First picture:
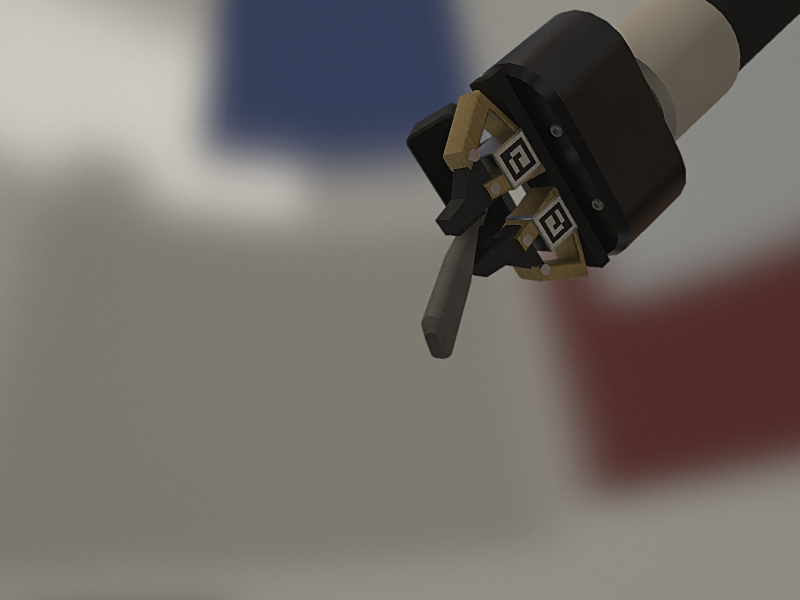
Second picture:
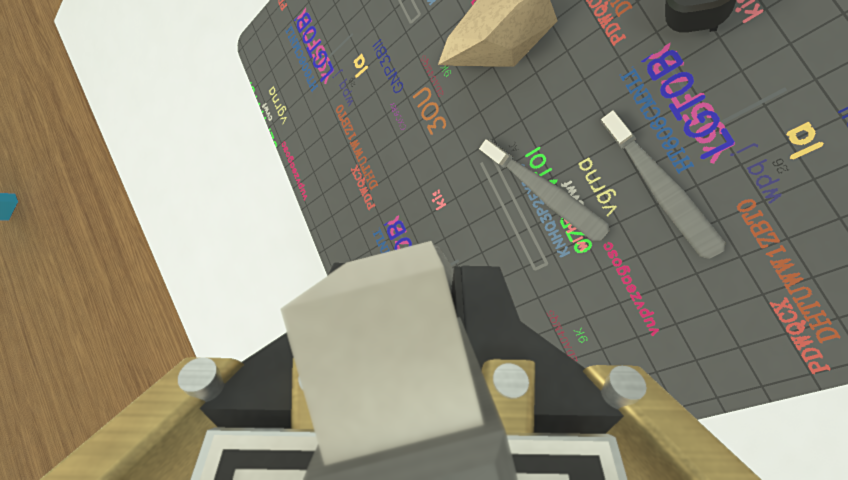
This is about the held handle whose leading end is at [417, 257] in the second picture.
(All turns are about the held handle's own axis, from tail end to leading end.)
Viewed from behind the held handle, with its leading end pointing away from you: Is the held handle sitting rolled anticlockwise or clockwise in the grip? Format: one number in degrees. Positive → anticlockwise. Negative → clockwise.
16
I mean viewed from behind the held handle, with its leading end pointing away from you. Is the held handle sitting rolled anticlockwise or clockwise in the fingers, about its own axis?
Anticlockwise
